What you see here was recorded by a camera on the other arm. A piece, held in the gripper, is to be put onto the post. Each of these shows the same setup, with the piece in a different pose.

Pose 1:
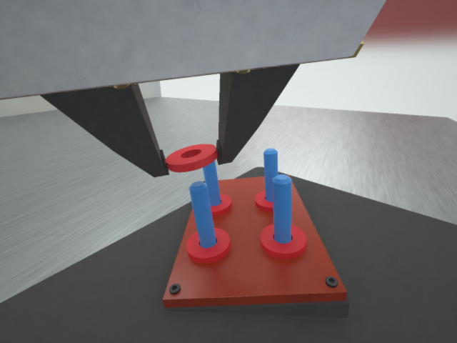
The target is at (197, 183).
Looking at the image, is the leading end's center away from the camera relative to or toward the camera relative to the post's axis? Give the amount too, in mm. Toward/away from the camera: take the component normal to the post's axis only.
Away, 2.4 mm

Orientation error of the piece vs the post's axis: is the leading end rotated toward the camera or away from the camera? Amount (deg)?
Away, 1°

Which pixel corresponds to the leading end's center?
(193, 160)

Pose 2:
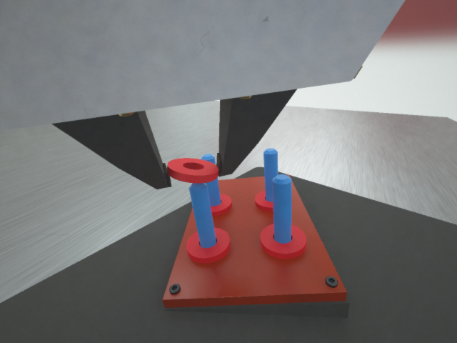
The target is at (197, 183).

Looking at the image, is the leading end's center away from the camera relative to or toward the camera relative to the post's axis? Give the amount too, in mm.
Away, 1.2 mm

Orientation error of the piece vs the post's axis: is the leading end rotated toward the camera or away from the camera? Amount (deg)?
Toward, 1°

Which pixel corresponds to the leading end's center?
(192, 173)

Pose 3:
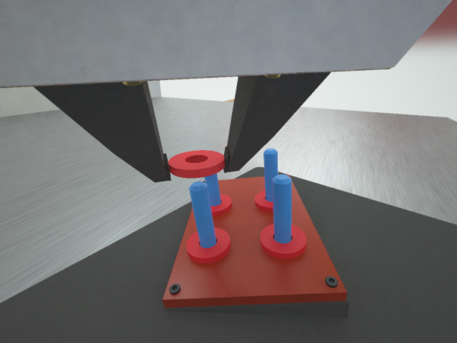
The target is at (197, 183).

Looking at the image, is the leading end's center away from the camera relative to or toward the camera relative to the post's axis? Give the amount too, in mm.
Toward, 8.0 mm

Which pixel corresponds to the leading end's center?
(197, 166)

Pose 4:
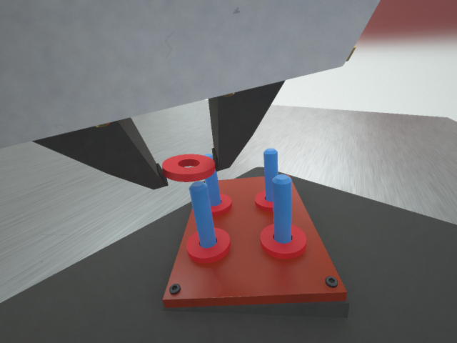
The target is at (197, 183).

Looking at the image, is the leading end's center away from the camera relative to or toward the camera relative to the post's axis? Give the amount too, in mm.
Toward, 0.1 mm

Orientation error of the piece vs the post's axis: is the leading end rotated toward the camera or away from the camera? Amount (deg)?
Away, 2°

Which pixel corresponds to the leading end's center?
(189, 170)

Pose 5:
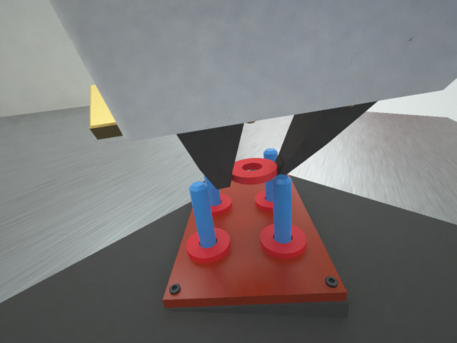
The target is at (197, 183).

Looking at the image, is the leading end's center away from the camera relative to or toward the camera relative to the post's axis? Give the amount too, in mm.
Away, 4.0 mm

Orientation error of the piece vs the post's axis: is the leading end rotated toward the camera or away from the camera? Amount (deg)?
0°

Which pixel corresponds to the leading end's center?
(252, 173)

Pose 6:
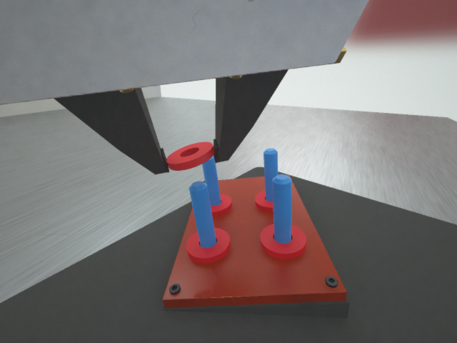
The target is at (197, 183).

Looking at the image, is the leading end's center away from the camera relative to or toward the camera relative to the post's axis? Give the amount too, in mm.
Away, 10.0 mm

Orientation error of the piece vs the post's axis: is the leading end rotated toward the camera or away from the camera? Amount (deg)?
Away, 1°

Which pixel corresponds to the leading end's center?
(192, 158)

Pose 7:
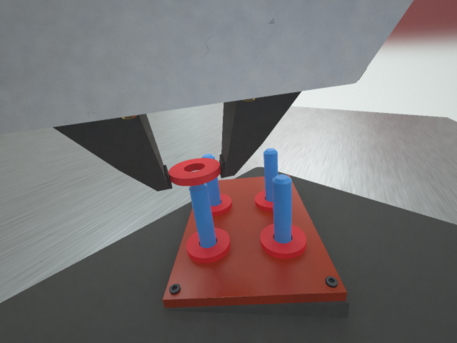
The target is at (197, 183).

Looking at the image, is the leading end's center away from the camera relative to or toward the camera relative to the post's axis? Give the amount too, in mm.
0.0 mm

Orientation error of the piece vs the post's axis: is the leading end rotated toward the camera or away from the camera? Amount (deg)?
0°

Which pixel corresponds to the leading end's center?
(195, 174)

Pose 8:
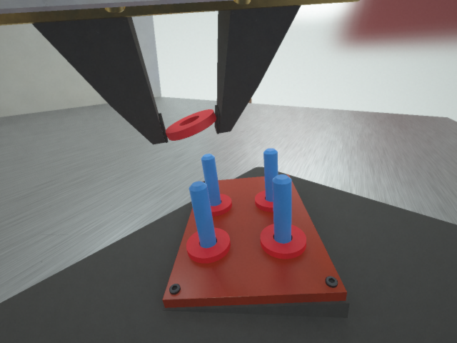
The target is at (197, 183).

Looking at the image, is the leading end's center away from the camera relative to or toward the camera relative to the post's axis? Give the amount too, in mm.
Away, 6.7 mm

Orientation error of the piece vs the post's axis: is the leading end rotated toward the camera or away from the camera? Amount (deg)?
Away, 2°

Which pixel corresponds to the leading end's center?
(192, 128)
